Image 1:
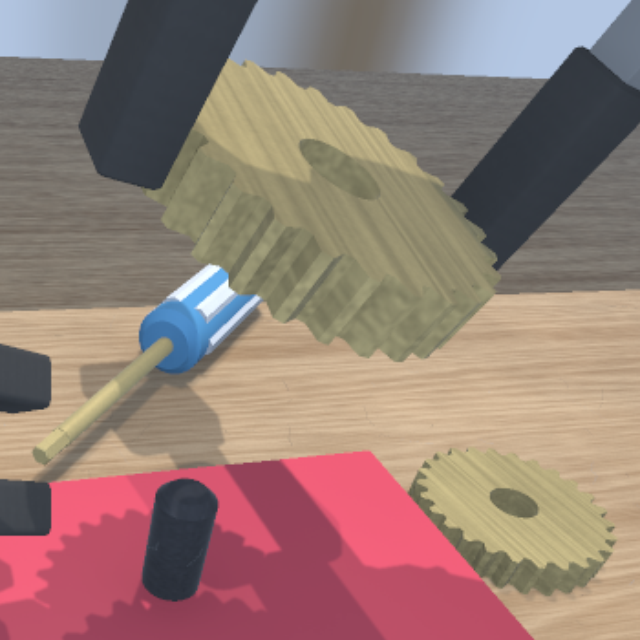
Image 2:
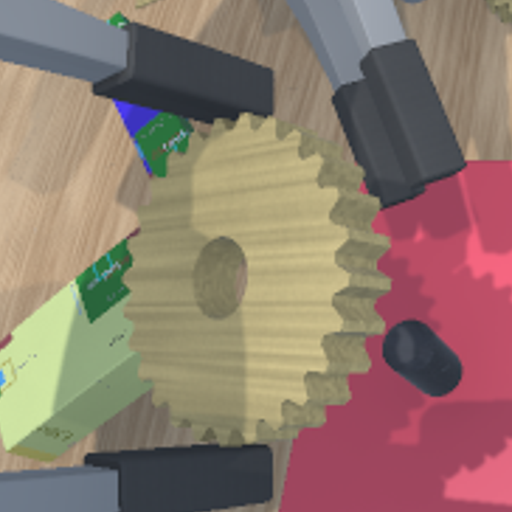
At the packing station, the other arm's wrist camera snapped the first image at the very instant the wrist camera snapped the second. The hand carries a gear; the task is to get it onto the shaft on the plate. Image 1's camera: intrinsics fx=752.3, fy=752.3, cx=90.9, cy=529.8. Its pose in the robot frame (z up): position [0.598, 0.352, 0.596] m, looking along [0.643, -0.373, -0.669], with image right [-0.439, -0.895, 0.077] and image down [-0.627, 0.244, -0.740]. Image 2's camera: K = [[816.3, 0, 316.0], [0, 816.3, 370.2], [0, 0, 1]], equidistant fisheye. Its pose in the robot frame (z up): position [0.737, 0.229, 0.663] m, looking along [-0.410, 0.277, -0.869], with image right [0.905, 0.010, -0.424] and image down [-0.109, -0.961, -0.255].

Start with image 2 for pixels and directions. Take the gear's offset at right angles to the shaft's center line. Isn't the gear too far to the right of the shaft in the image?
No

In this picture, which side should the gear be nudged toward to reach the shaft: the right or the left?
It should be nudged toward the right.

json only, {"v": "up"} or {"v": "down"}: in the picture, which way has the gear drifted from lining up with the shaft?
{"v": "down"}

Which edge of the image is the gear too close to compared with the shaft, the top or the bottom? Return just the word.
bottom
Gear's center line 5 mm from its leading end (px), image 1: [320, 197]
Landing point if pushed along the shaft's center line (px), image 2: [377, 365]

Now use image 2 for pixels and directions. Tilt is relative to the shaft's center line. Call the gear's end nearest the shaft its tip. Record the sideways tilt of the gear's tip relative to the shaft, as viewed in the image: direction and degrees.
Right, 17°

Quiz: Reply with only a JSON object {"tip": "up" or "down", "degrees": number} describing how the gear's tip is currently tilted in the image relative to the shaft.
{"tip": "up", "degrees": 12}

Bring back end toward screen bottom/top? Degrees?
Toward screen top, 12°
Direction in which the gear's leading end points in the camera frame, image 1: [-0.39, 0.56, 0.73]
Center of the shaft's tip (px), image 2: [405, 343]
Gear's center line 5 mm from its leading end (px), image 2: [239, 280]
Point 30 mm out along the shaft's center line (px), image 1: [219, 345]
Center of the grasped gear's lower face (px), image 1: [297, 229]
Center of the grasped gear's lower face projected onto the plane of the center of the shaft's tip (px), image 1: [225, 507]
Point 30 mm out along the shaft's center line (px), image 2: [349, 295]
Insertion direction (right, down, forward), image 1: [-0.08, 0.74, 0.67]
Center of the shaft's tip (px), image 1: [188, 491]
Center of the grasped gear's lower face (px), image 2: [262, 282]
